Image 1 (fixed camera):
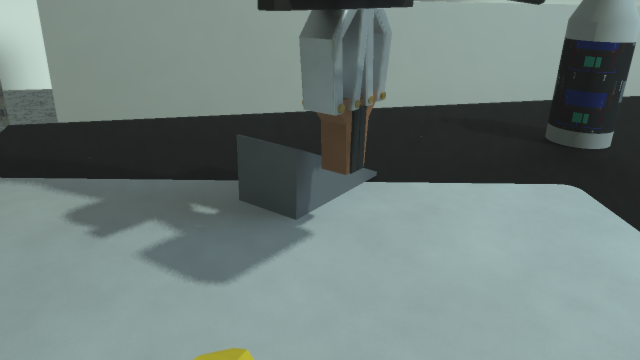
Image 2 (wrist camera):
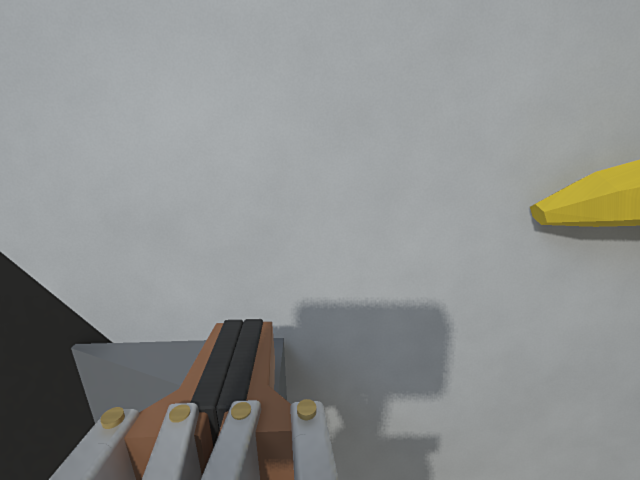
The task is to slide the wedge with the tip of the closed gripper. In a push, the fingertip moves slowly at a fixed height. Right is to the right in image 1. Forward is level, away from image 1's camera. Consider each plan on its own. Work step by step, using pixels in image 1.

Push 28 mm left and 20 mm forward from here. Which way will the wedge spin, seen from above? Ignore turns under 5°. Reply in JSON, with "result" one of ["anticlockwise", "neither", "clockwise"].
Center of mass: [300, 172]
Path: [342, 167] to [297, 155]
Looking along the push, its line passes 26 mm left of the center of mass.
Pushing on the left turns it clockwise.
Answer: {"result": "clockwise"}

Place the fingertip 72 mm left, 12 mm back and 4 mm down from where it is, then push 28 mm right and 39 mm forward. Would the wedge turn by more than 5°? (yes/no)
Center of mass: [300, 172]
Path: [216, 178] to [272, 157]
The line of the push goes through the center of mass.
That leaves almost no lever to turn it.
Answer: no

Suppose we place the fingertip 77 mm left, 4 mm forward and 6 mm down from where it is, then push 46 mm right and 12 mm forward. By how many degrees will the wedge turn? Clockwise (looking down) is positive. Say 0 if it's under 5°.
Center of mass: [300, 172]
Path: [212, 170] to [291, 166]
Looking along the push, its line passes 33 mm right of the center of mass.
Pushing on the right turns it counterclockwise.
Answer: -14

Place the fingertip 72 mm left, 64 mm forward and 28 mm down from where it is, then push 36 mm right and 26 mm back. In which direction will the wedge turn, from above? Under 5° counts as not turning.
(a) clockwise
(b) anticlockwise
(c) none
Center of mass: [300, 172]
Path: [238, 171] to [284, 186]
Looking along the push, its line passes 17 mm right of the center of mass.
Pushing on the right turns it counterclockwise.
Answer: b

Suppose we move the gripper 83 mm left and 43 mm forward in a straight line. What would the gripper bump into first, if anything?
Path of the gripper's tip: [342, 167] to [215, 142]
Height above the table: 39 mm to 39 mm
After 18 mm, a finger hits the wedge at [297, 149].
Answer: The wedge
